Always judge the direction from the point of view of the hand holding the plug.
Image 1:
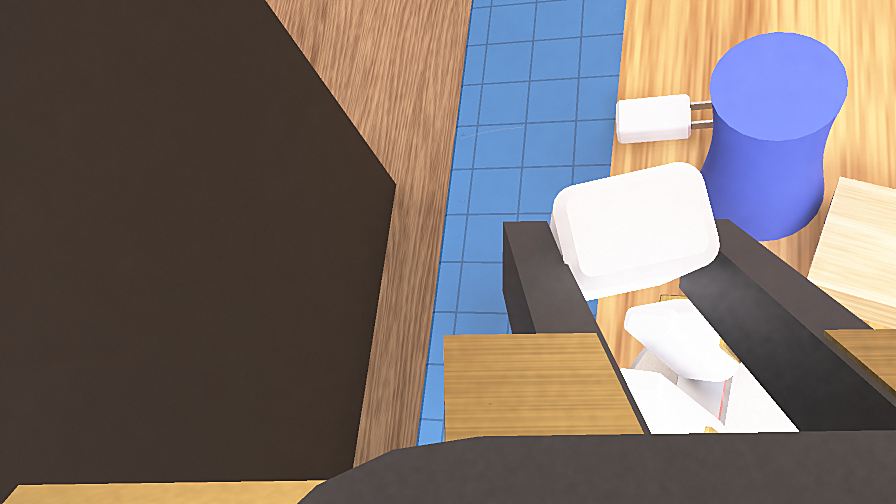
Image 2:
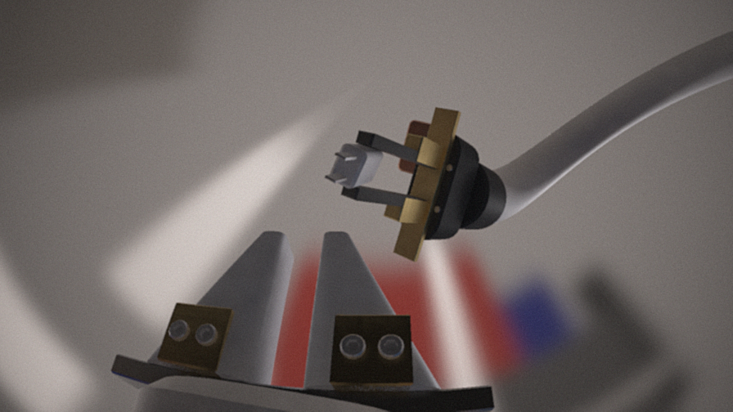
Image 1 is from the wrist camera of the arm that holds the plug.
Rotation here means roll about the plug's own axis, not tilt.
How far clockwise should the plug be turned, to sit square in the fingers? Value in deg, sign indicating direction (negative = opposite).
11
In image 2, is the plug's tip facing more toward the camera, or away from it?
Toward
